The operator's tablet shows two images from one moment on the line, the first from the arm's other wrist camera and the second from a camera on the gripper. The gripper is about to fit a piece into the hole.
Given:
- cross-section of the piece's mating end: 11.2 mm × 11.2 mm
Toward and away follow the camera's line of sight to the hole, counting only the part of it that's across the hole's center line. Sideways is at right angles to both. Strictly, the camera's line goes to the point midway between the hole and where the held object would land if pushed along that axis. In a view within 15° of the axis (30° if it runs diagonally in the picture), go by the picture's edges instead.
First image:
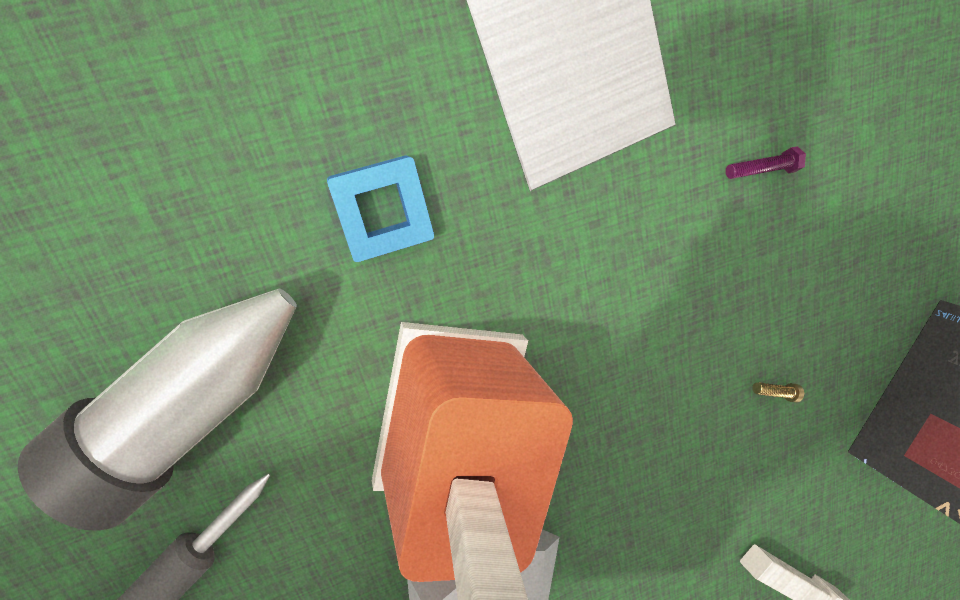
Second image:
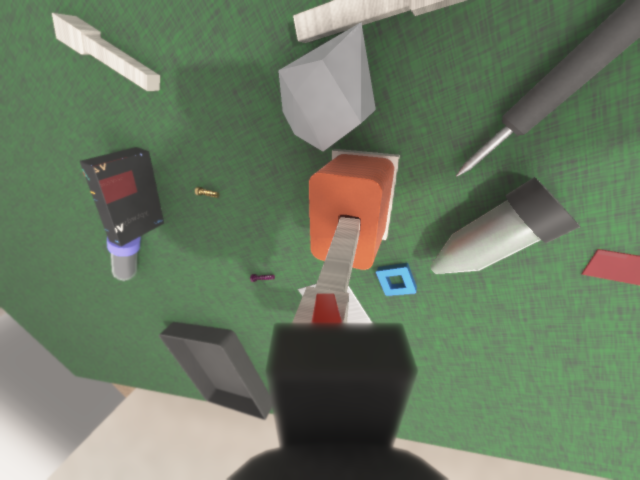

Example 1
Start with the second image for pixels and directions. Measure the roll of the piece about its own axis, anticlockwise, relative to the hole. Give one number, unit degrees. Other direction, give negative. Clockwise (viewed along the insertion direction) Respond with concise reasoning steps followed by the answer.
Across its tip, its midline runs from (339, 226) to (359, 228)
Matched to the hole, that would run from (339, 226) to (359, 228)
So it's rolled about 0°
Answer: 0

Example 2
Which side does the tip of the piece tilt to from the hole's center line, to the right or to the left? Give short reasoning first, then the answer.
Tip at (349, 227)
50 mm back along its center line: (331, 290)
If it were straight, that would be at (314, 283)
The difference has a component of 18.1 px to the right
At about 2.49 px/mm, that's 18.1 / 2.49 = 7.3 mm
Its rear end leans asin(7.3 / 50) = 8° that way, so its tip points to the left
Answer: left
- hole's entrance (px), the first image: (471, 496)
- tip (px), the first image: (470, 499)
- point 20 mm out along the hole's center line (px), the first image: (494, 552)
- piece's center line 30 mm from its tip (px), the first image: (489, 587)
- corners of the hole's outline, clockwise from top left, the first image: (454, 477), (496, 477), (487, 515), (445, 515)
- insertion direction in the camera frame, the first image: [-0.28, -0.32, 0.90]
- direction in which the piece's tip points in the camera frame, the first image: [-0.15, -0.27, 0.95]
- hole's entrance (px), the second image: (349, 225)
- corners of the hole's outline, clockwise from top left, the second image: (339, 214), (360, 218), (358, 236), (338, 232)
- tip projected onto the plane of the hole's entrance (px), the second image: (350, 226)
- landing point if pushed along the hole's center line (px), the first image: (468, 496)

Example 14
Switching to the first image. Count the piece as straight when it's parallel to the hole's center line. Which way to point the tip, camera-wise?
Toward the camera.

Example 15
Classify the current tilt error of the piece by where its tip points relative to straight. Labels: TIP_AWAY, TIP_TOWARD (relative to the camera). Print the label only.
TIP_AWAY
